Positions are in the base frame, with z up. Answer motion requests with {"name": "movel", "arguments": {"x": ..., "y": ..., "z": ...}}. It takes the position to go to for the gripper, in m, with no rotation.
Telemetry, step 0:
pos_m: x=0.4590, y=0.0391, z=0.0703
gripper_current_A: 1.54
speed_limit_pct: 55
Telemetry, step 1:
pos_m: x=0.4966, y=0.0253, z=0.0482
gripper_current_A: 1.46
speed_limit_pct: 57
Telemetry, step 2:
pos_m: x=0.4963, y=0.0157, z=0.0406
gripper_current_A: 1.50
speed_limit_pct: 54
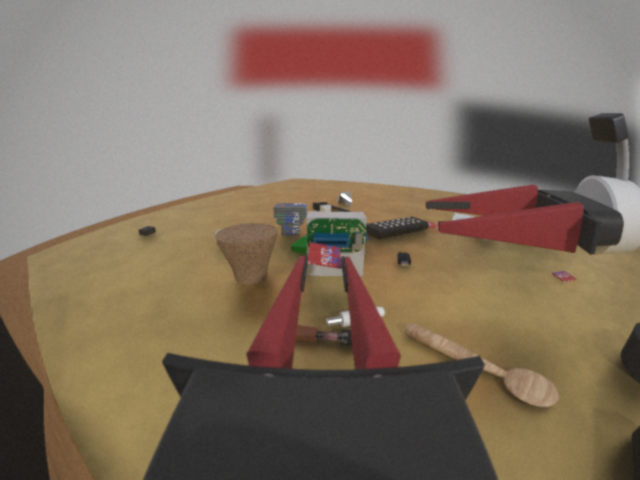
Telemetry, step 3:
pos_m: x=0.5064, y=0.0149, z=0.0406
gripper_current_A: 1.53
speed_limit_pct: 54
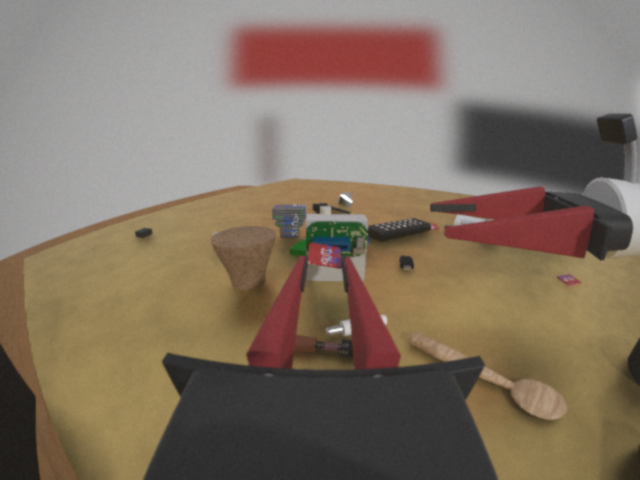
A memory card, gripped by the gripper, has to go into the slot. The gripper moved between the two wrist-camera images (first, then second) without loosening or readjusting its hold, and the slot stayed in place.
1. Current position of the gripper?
x=0.5064, y=0.0149, z=0.0406
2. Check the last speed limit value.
54%
